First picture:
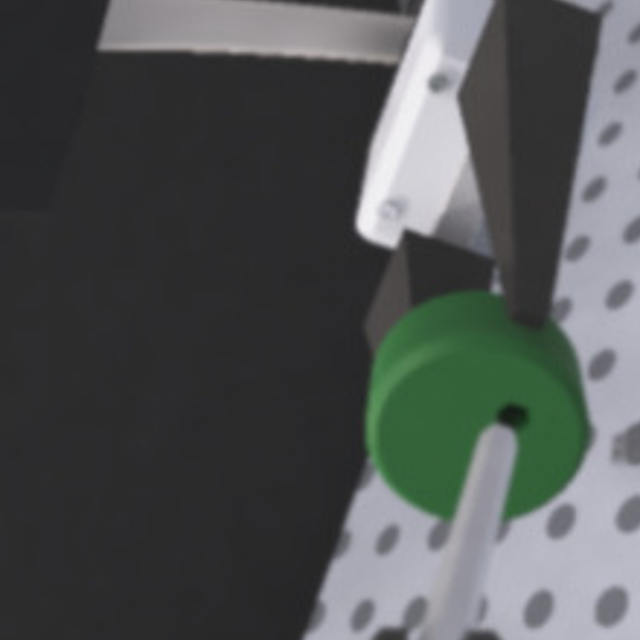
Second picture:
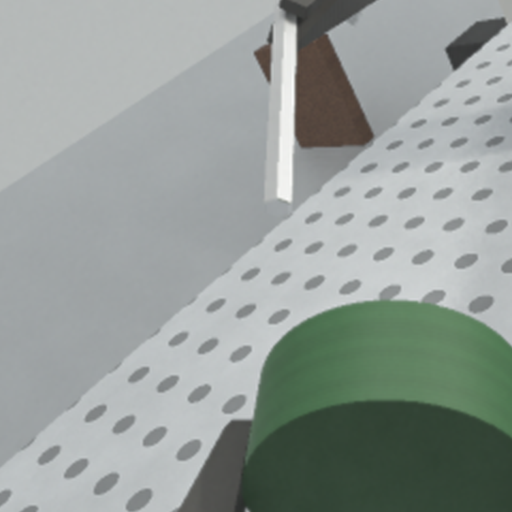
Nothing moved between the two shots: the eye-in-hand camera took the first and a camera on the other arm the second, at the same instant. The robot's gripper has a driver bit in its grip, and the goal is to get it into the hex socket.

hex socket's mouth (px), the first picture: [512, 418]
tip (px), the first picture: [499, 440]
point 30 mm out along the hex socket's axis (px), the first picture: [521, 543]
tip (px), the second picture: [277, 208]
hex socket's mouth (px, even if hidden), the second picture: [353, 402]
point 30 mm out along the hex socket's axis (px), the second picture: [363, 247]
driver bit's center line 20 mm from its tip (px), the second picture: [281, 116]
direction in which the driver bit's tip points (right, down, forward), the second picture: [0.04, 0.71, -0.71]
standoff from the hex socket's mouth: 29 mm
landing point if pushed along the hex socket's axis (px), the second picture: [249, 356]
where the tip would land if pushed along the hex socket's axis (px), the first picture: [493, 329]
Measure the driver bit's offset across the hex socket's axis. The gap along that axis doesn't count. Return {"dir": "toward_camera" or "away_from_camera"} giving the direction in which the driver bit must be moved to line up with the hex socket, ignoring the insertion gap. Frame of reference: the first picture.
{"dir": "away_from_camera"}
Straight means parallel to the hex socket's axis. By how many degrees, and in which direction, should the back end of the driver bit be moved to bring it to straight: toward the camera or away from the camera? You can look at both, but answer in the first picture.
9°, away from the camera
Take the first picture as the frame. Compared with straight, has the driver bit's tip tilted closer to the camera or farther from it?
Farther from the camera.
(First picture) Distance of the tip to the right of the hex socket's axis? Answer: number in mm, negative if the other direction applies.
-2
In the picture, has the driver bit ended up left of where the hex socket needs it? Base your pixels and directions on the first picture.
Yes
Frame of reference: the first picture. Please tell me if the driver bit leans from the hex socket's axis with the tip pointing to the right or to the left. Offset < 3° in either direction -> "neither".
right
